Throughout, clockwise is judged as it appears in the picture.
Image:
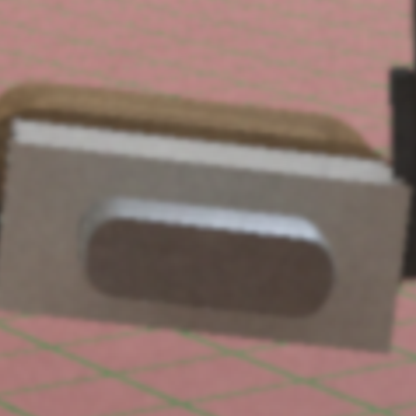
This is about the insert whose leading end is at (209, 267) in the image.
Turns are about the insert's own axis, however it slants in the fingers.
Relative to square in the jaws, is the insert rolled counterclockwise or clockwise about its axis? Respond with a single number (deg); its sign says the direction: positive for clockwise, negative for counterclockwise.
9.1
